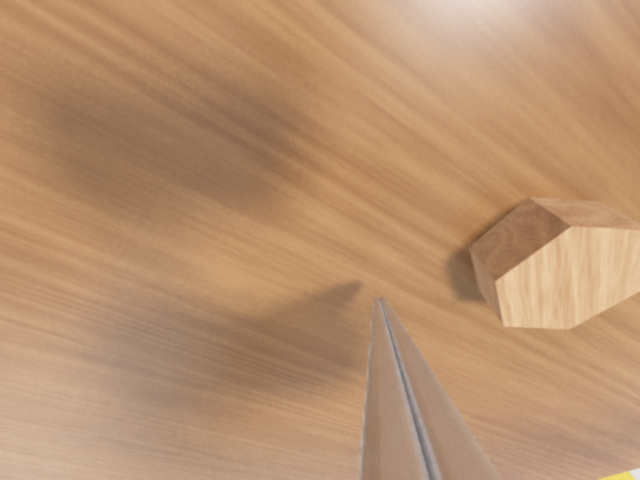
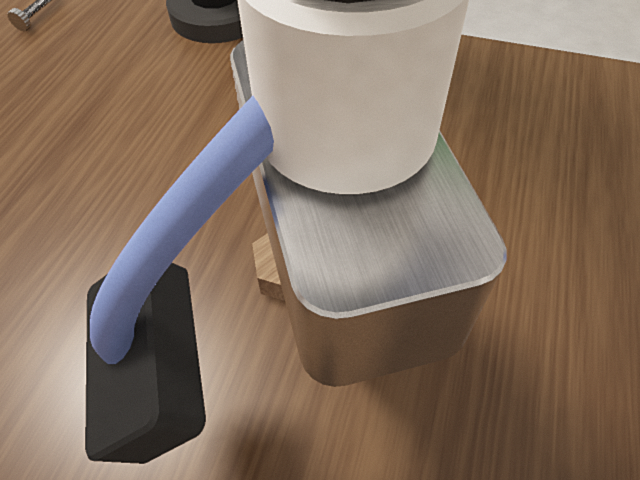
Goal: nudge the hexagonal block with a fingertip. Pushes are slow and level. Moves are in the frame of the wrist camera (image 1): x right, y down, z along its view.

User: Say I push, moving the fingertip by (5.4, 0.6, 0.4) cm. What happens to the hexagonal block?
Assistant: It slides, and turns counterclockwise by about 20° (seen from above).
